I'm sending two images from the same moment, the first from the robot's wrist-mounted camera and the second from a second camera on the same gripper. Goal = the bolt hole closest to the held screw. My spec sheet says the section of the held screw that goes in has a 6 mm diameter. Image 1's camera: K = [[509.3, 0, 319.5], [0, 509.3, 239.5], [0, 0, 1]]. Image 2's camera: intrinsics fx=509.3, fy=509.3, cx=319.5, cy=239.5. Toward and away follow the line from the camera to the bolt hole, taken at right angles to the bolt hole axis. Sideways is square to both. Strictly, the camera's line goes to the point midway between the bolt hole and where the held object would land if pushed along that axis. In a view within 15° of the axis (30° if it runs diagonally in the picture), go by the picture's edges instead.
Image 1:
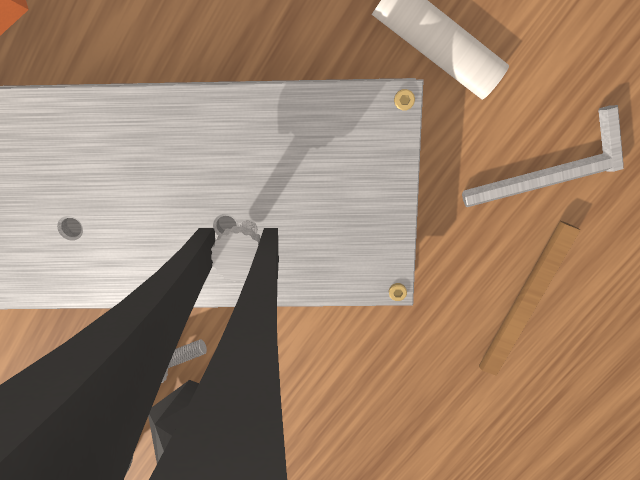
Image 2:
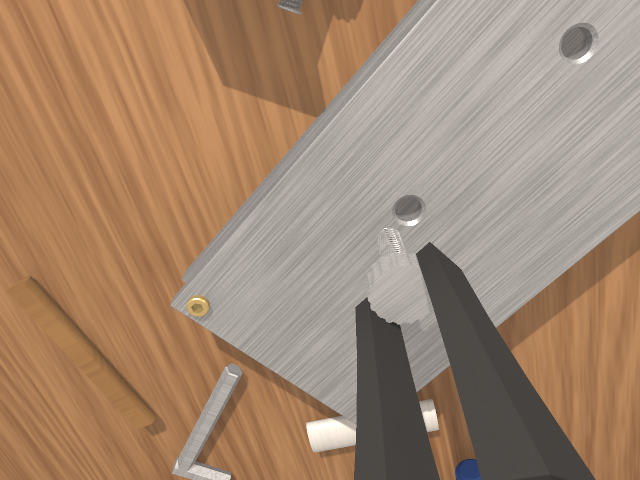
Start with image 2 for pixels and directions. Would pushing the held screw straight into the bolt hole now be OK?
Not yet. Move the held screw 7 mm to the right and 4 mm toward the viewer. Then guide it straight in.
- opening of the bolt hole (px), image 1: (226, 226)
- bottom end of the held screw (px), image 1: (248, 228)
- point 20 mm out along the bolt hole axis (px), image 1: (212, 247)
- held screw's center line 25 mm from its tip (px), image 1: (237, 257)
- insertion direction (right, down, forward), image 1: [0.02, -0.33, 0.95]
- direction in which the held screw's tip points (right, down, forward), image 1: [-0.01, -0.33, 0.95]
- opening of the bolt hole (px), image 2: (409, 210)
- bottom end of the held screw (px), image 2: (388, 237)
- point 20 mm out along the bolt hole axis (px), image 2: (425, 248)
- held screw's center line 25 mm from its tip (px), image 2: (403, 294)
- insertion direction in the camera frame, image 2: [-0.02, -0.45, 0.89]
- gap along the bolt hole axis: 3 mm
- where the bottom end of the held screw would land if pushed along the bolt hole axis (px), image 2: (387, 232)
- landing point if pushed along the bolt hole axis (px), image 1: (250, 226)
